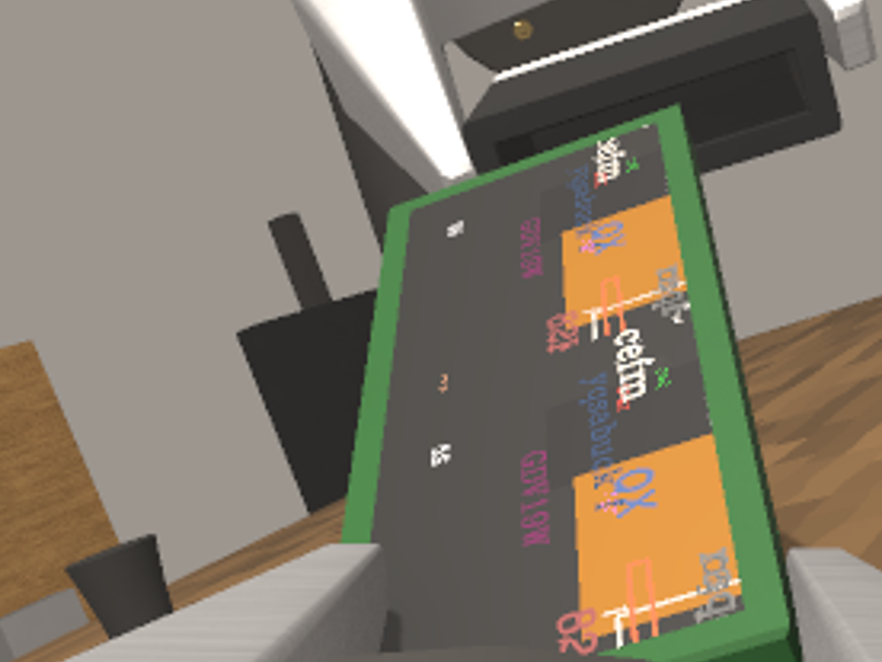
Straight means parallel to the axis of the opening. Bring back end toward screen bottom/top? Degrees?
Toward screen top, 13°
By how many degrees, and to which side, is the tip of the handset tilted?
5° to the left
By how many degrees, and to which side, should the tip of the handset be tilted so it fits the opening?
5° to the right
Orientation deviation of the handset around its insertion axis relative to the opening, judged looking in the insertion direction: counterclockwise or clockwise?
counterclockwise
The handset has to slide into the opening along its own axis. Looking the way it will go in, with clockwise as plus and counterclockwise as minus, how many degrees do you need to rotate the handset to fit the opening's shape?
+2°
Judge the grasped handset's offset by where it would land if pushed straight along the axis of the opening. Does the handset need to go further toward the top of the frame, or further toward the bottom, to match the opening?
Further toward the top
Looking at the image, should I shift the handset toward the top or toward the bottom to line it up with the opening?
Shift it toward the top of the image.
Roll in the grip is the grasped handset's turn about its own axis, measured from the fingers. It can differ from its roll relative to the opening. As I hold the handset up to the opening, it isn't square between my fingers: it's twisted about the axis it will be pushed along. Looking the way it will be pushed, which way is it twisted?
Counterclockwise
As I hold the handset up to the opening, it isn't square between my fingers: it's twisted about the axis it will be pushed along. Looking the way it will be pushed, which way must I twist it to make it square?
Clockwise
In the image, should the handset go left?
No
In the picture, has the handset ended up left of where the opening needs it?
Yes
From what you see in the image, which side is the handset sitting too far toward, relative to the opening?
The left
